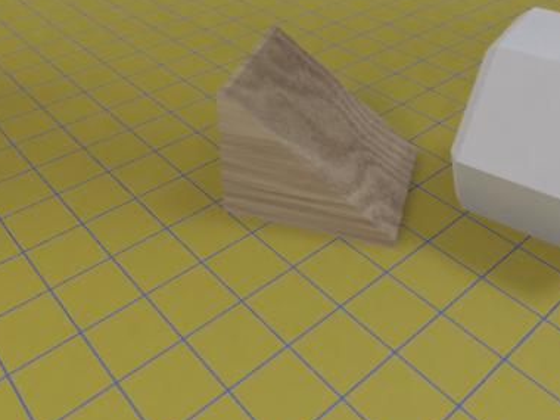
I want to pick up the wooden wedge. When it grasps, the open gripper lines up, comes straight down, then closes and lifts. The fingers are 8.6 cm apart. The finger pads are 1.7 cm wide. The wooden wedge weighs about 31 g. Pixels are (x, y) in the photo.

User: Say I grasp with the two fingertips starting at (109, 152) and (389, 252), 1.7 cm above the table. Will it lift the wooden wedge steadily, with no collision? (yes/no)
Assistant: no
